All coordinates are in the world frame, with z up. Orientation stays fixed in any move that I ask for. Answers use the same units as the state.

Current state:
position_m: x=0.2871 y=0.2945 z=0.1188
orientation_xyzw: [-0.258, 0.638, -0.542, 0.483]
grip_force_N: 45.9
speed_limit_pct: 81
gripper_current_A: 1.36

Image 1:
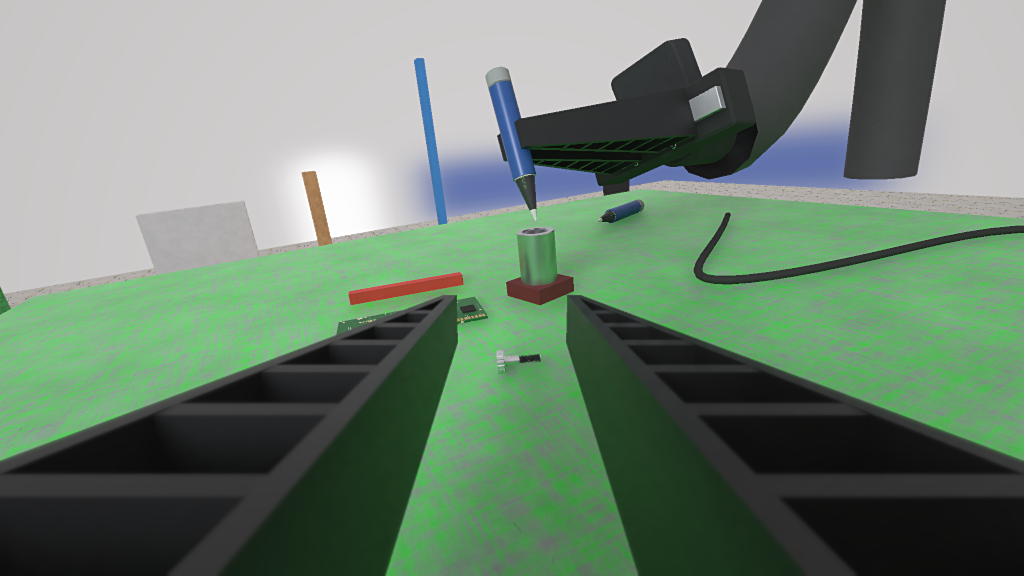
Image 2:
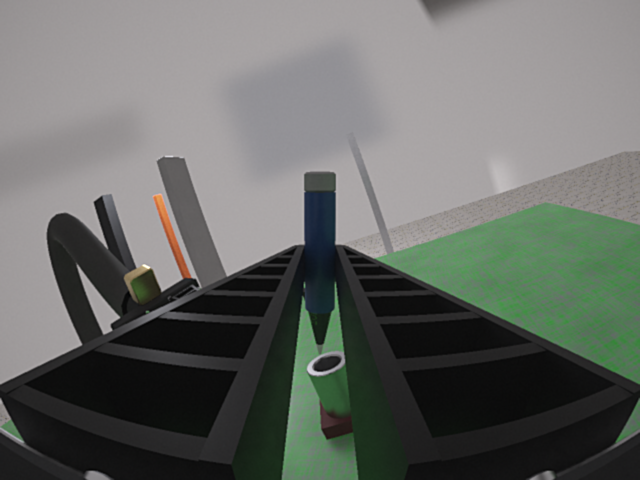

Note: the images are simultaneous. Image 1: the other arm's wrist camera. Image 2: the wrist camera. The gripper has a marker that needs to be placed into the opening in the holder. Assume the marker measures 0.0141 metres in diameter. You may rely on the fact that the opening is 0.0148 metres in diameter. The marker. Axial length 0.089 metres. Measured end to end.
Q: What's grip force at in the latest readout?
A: 45.9 N
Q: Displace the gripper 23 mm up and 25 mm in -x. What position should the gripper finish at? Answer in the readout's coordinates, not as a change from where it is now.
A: x=0.2621 y=0.2945 z=0.1418
